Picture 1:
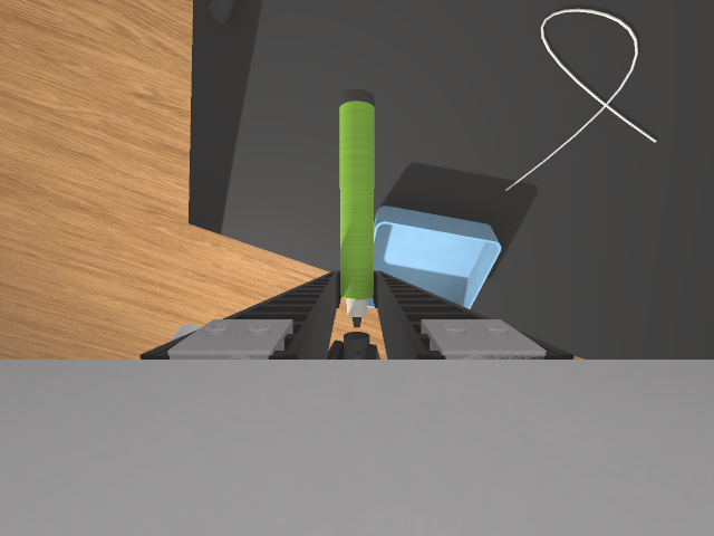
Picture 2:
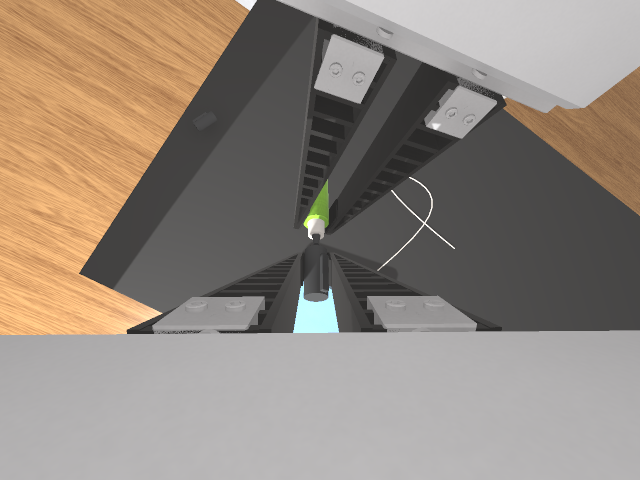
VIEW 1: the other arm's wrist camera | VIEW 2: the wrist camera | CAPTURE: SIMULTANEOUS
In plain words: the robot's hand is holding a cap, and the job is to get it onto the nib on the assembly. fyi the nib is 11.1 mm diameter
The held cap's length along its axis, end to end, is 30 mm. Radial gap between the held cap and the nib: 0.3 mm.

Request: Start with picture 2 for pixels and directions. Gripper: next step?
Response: It's lined up and straight, so guide it straight on.
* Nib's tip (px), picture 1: [356, 326]
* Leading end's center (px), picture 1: [356, 335]
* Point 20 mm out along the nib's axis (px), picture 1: [356, 364]
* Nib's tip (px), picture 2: [316, 244]
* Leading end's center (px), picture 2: [315, 250]
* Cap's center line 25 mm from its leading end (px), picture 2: [316, 289]
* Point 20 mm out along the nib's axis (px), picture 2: [316, 273]
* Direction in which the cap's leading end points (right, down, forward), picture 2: [-0.01, -0.84, 0.54]
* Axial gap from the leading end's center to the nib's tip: 4 mm
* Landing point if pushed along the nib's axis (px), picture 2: [315, 244]
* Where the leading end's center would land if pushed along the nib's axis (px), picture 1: [356, 326]
